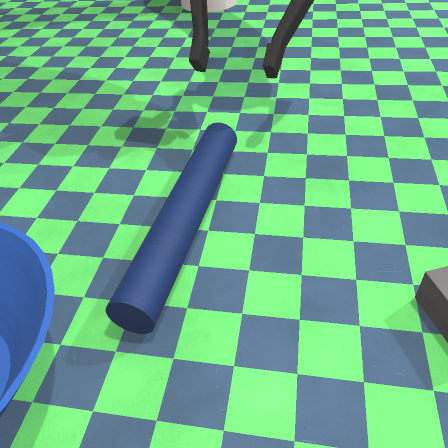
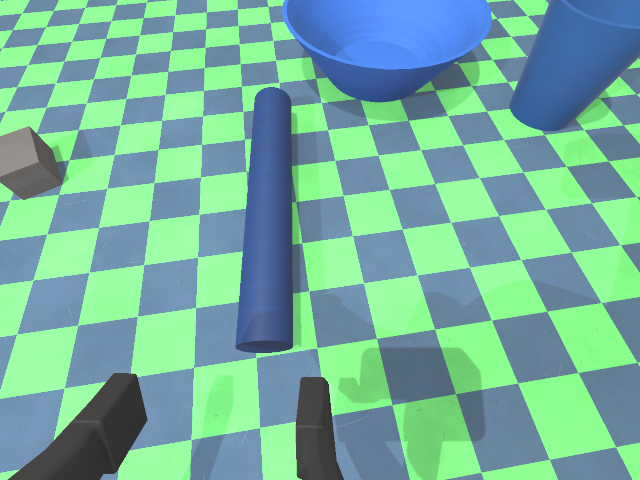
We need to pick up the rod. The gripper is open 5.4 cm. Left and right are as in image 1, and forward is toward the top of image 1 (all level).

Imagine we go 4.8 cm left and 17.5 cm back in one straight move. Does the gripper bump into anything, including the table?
No.
